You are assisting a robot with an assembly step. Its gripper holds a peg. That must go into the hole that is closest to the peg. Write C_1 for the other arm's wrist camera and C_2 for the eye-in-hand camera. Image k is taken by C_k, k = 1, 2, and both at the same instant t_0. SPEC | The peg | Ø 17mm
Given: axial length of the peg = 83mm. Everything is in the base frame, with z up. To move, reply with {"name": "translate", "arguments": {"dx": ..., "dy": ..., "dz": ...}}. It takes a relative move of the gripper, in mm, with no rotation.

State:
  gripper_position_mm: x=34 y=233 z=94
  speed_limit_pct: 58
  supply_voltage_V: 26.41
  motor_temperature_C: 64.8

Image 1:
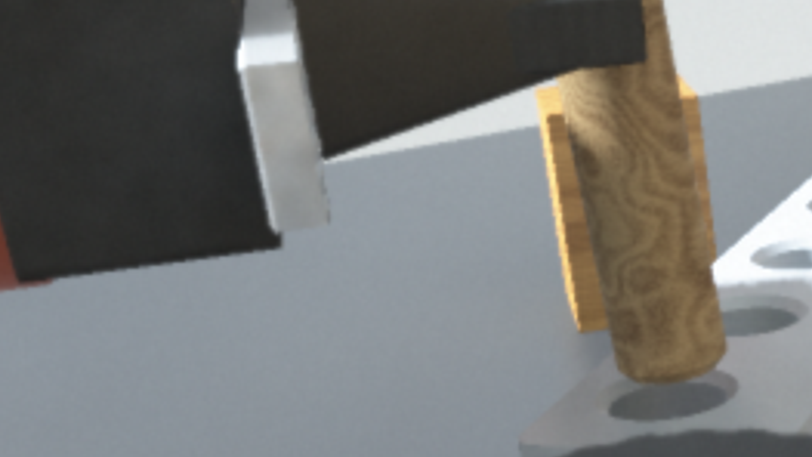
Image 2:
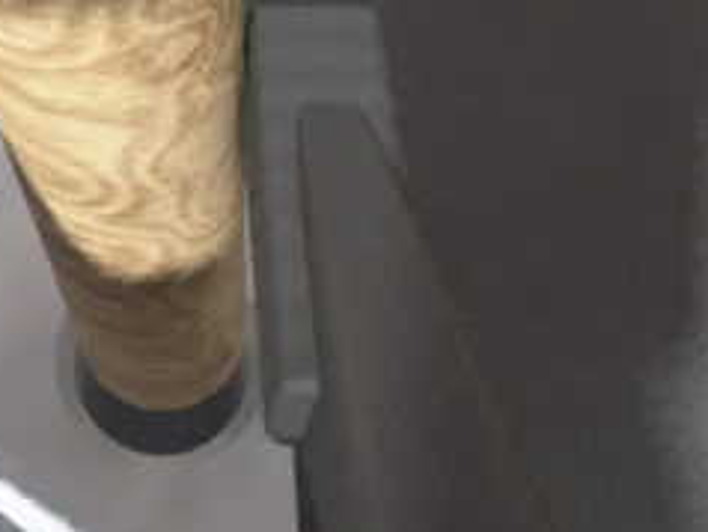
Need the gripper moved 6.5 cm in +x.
{"name": "translate", "arguments": {"dx": 65, "dy": 0, "dz": 0}}
